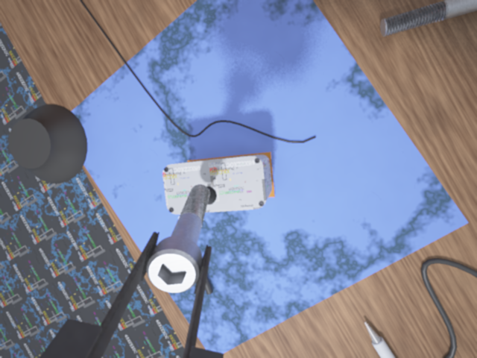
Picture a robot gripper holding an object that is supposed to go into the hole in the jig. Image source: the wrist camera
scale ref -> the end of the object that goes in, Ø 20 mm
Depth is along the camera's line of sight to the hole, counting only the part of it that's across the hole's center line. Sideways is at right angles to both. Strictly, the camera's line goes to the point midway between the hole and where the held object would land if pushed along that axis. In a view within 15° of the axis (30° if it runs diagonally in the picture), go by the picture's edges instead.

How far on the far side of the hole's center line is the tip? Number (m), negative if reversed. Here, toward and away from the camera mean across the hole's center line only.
-0.0042

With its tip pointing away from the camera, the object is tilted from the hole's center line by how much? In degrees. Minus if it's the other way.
3

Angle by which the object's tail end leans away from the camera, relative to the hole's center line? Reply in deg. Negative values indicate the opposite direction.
-3

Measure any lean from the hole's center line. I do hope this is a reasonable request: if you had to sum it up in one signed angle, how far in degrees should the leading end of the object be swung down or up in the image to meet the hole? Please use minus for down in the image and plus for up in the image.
-17°

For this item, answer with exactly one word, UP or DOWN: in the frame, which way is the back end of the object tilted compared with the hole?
DOWN
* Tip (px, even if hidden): x=200, y=193
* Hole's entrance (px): x=207, y=195
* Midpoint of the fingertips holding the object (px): x=179, y=251
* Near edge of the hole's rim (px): x=215, y=191
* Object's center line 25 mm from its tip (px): x=196, y=203
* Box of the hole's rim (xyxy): [198, 185, 216, 204]
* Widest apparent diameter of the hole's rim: 19 px
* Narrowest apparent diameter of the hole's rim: 18 px
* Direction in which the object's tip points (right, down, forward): [0.00, -0.33, 0.94]

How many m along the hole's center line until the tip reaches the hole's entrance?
Unclear from this far: probably 0.0210 to 0.0530 m. A closer look would settle it.
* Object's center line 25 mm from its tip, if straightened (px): x=191, y=197
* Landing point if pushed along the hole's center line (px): x=208, y=189
